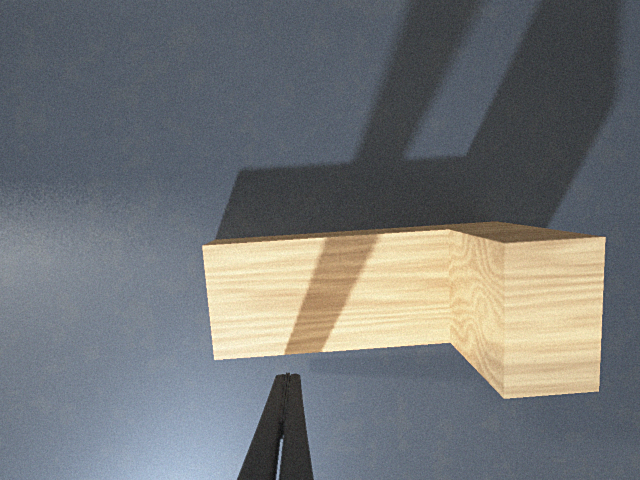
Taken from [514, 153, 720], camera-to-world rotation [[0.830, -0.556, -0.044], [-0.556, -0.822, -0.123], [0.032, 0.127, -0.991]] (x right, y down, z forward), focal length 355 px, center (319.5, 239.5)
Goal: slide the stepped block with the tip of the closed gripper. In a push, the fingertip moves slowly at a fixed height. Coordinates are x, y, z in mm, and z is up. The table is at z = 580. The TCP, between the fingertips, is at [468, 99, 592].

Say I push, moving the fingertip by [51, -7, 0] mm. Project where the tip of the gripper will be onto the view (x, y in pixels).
[408, 321]

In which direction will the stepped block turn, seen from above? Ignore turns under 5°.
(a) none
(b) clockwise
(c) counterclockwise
a

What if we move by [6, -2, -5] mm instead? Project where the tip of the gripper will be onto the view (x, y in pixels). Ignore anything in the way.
[303, 368]

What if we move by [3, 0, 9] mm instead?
[293, 388]

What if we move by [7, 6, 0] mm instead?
[294, 358]

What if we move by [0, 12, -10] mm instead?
[273, 344]

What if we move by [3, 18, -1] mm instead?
[269, 337]
